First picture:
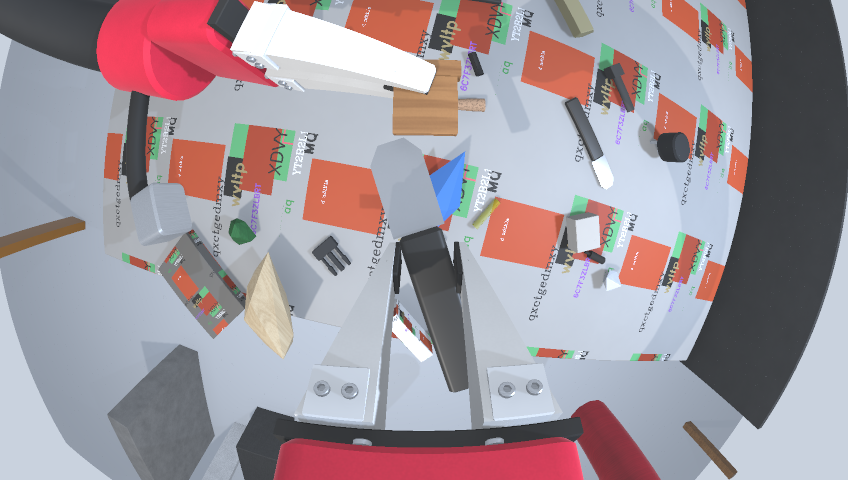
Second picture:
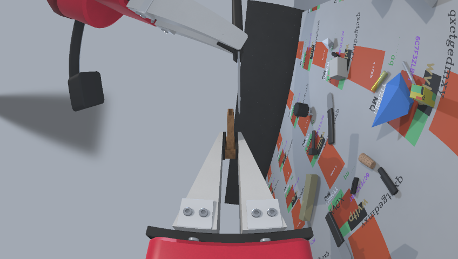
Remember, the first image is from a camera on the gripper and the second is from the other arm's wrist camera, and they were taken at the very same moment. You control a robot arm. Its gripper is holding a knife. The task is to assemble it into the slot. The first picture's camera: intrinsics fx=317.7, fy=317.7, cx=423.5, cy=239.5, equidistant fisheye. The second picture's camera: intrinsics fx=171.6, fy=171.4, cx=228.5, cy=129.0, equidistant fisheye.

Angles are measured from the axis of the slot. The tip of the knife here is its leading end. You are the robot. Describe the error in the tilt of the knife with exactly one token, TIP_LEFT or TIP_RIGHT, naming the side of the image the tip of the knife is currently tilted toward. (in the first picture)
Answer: TIP_LEFT
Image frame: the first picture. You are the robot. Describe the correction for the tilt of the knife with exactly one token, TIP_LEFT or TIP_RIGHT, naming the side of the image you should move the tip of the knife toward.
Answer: TIP_RIGHT
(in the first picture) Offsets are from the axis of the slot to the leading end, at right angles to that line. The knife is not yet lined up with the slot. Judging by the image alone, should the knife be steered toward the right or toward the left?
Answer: Toward the right
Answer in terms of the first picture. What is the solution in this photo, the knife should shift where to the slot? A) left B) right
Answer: B
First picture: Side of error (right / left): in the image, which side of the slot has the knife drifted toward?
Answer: Left
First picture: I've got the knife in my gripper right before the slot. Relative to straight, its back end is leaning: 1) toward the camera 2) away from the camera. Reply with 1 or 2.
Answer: 1
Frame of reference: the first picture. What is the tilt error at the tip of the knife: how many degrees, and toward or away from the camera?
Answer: 2° away from the camera
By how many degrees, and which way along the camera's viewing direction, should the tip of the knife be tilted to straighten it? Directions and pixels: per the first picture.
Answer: 2° toward the camera
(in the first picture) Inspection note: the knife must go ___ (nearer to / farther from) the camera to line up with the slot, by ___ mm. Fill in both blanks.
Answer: Nearer to, 7 mm
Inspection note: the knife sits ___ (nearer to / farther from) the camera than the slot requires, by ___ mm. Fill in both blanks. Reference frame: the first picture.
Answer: Farther from, 7 mm
